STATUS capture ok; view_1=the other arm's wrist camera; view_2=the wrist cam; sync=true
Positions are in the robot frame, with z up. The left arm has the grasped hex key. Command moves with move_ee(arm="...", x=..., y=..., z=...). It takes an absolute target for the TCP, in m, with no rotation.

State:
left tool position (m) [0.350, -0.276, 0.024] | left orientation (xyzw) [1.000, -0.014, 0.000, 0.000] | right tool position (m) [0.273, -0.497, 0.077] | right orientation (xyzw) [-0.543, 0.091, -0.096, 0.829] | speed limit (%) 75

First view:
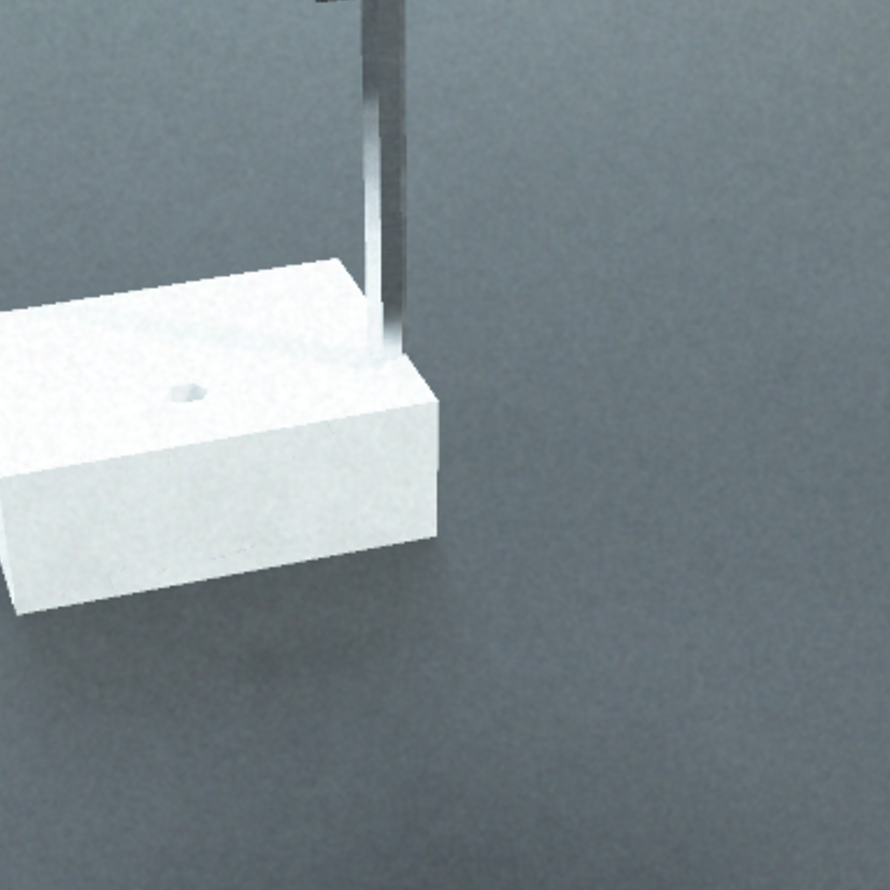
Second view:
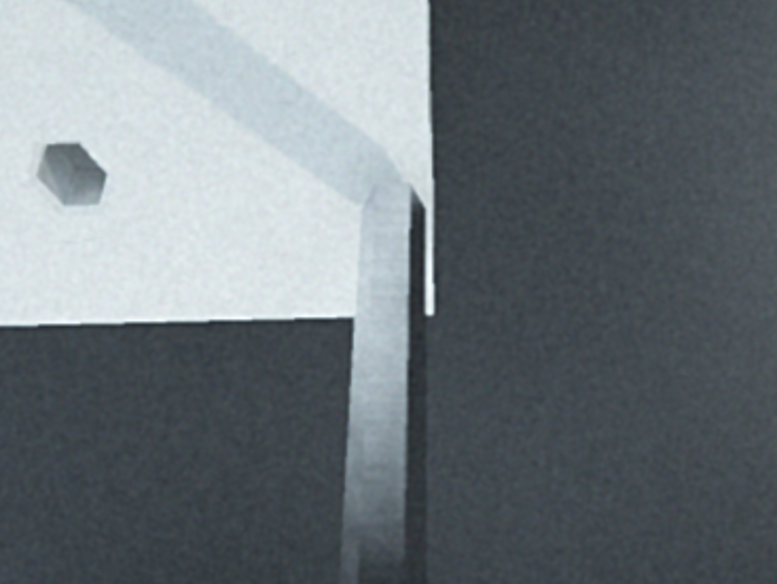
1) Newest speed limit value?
75%
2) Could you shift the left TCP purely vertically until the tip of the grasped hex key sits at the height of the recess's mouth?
move_ee(arm="left", x=0.350, y=-0.276, z=0.022)
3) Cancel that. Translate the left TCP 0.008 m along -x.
move_ee(arm="left", x=0.342, y=-0.276, z=0.024)
